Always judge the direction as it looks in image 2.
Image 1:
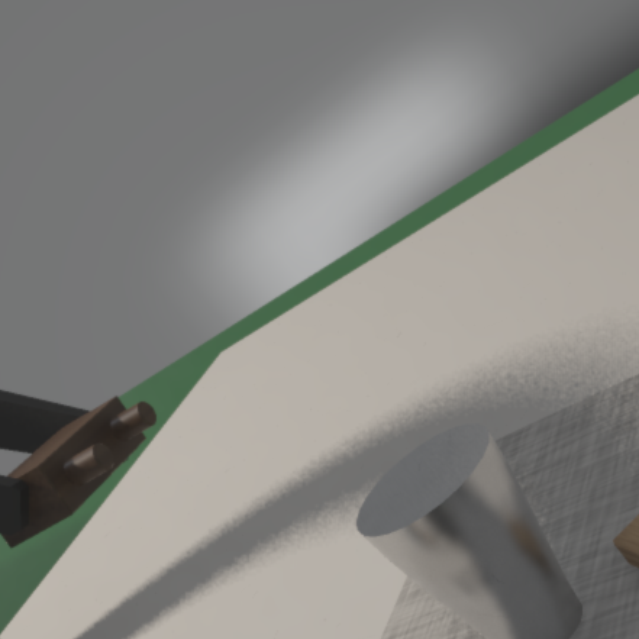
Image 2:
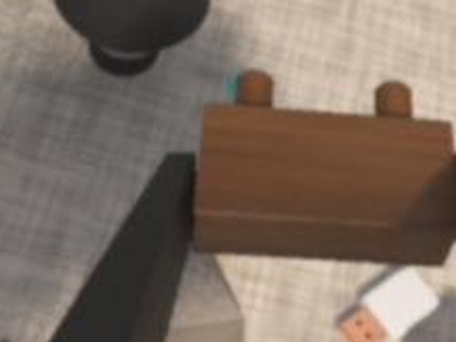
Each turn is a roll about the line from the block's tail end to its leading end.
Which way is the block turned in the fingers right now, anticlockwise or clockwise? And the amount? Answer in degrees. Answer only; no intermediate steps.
clockwise, 8°
